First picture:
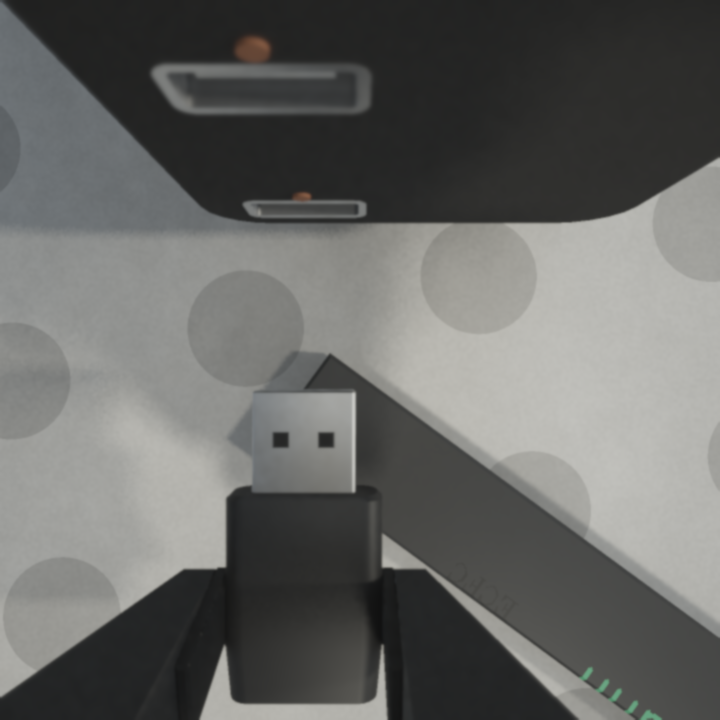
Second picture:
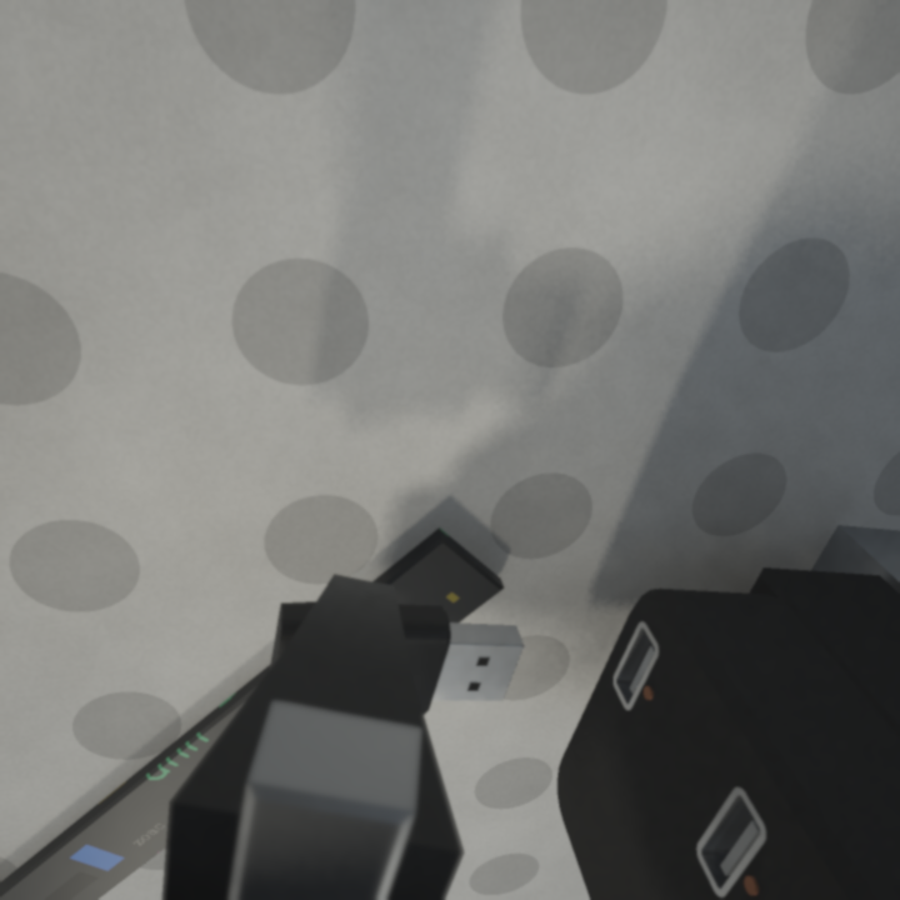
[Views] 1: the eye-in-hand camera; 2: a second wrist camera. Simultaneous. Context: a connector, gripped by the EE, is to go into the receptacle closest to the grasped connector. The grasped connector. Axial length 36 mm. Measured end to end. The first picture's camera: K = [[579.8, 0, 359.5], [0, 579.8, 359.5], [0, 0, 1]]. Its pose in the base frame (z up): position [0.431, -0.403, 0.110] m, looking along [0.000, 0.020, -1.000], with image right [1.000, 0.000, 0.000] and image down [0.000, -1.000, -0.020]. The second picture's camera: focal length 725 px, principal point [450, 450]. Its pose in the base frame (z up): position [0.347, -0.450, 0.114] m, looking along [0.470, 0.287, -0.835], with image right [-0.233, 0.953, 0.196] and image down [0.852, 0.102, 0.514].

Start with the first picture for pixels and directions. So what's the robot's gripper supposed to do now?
It's lined up and straight, so push it straight in.
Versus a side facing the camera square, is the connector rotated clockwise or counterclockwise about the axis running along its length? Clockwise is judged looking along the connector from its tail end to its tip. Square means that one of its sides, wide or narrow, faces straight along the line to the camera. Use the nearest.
Counterclockwise
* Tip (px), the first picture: [305, 390]
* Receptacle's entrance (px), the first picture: [306, 209]
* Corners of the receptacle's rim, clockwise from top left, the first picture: [249, 202], [358, 202], [359, 215], [257, 215]
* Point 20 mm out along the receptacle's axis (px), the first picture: [305, 374]
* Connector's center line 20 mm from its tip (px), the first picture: [305, 557]
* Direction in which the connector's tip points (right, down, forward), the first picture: [0.00, -1.00, 0.02]
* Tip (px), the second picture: [510, 663]
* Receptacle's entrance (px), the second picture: [635, 666]
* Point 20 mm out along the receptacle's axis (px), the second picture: [521, 664]
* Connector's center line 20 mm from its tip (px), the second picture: [382, 660]
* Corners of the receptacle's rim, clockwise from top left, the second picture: [642, 625], [656, 649], [628, 706], [615, 681]
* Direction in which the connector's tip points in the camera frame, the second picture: [0.95, 0.10, 0.28]
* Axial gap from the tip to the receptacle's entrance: 21.9 mm
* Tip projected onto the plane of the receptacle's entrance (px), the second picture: [635, 665]
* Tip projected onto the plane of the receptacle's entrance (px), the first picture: [305, 209]
